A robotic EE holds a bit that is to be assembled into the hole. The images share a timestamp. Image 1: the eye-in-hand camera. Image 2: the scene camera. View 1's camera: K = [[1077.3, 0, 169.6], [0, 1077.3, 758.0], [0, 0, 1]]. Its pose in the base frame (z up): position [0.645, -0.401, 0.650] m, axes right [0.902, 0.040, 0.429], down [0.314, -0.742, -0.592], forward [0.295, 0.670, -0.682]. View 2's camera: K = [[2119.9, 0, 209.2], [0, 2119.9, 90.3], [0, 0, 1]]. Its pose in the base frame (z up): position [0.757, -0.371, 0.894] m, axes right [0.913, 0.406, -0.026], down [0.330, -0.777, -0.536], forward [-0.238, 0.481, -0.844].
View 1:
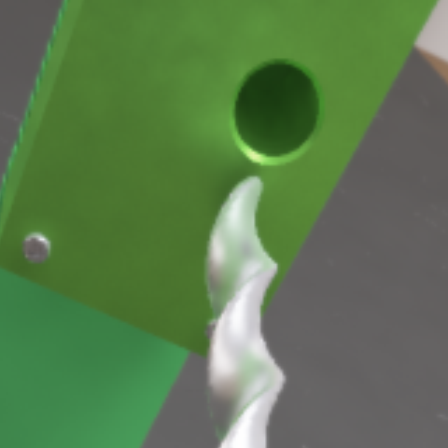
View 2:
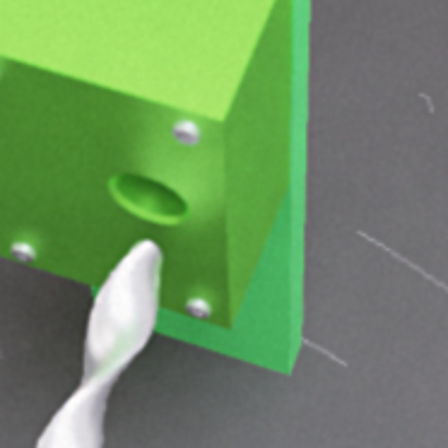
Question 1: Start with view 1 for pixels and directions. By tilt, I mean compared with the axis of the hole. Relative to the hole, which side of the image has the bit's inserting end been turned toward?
Right

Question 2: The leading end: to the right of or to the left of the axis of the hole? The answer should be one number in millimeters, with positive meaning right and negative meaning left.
-7.7

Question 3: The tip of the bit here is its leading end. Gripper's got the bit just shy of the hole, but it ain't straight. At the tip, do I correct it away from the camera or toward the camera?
Away

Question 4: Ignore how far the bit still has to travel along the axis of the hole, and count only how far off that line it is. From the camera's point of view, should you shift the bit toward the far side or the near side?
The near side

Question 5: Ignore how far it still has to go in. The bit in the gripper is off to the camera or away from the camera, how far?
Away from the camera, 9.9 mm.
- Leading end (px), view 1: (239, 206)
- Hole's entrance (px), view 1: (277, 113)
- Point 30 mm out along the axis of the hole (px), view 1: (297, 203)
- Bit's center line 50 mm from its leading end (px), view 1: (246, 419)
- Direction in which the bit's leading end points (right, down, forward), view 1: [0.02, -0.82, 0.58]
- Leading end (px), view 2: (148, 253)
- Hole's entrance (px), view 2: (149, 198)
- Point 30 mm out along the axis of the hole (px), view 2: (77, 364)
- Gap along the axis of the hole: 3.0 mm
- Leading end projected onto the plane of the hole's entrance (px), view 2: (155, 238)
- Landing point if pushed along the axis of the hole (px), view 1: (237, 197)

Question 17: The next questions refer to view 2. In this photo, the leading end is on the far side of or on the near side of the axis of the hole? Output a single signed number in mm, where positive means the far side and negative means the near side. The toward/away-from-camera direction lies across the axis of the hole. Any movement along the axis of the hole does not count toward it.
12.1

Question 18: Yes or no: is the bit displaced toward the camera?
No
